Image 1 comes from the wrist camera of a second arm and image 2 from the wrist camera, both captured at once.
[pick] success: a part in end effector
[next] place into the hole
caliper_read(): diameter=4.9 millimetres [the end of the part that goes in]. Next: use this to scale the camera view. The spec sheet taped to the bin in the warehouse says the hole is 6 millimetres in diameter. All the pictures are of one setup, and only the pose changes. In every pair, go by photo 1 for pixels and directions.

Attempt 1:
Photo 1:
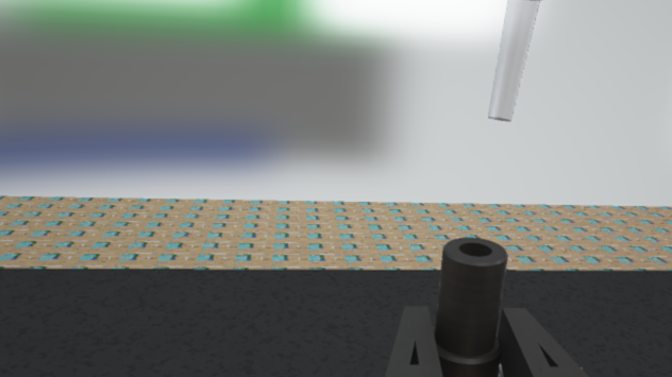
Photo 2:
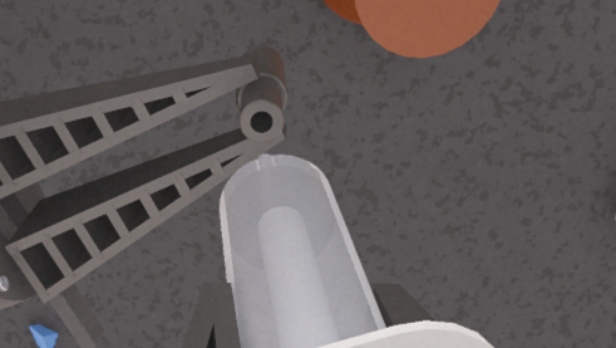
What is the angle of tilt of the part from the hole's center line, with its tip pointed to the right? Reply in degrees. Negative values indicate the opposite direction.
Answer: -4
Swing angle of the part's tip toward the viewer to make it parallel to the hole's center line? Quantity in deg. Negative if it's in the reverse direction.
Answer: -5
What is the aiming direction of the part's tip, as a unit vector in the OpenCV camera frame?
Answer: [-0.12, 0.92, 0.37]
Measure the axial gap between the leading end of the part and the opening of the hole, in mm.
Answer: 23.6 mm

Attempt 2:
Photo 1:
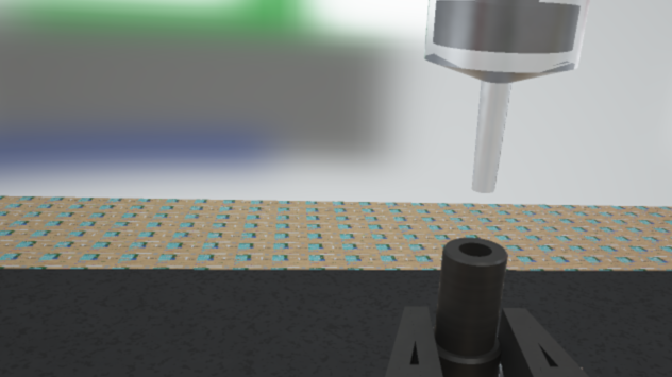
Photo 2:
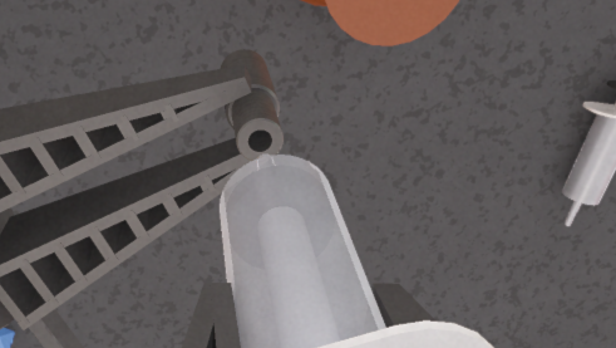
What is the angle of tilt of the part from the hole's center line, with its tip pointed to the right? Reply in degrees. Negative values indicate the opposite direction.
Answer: 0
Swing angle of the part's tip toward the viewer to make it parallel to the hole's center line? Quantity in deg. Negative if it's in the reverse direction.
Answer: 0
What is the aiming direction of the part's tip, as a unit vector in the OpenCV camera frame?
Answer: [-0.03, 0.90, 0.44]
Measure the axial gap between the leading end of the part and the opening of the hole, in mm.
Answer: 11.4 mm

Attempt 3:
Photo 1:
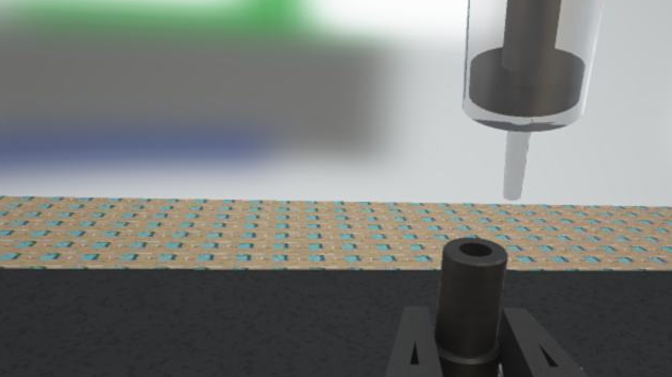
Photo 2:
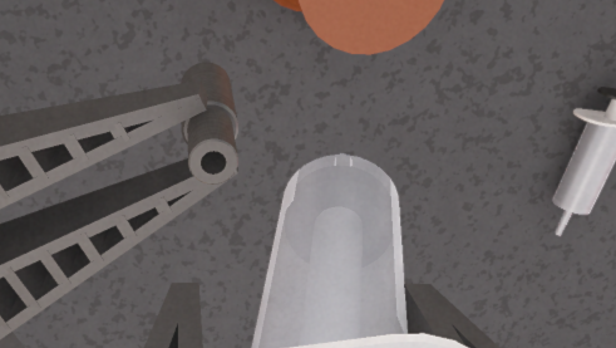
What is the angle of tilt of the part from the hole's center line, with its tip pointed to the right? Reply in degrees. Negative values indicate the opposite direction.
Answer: 2
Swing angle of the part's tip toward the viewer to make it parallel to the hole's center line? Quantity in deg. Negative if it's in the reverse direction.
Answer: 13
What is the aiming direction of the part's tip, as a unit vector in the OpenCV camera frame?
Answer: [0.06, 0.79, 0.61]
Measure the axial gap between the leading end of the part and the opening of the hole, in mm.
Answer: 0.8 mm

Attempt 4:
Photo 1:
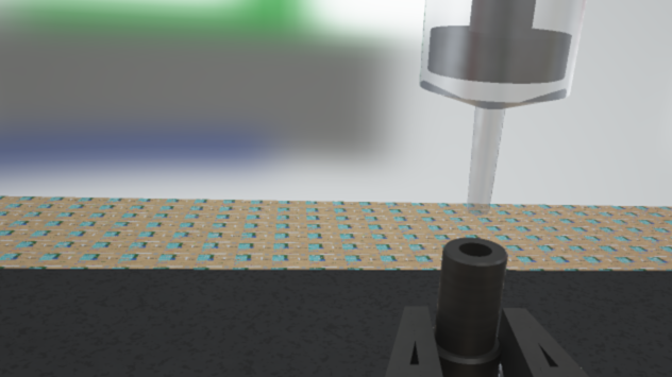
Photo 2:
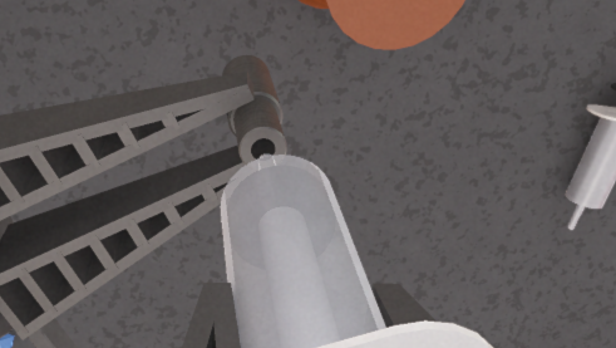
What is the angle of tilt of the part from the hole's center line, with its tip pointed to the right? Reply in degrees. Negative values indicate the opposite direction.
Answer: 0
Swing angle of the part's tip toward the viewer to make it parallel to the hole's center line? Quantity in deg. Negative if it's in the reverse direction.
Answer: 0
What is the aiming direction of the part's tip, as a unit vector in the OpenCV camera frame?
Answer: [-0.03, 0.90, 0.44]
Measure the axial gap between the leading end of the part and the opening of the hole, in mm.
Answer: 7.4 mm
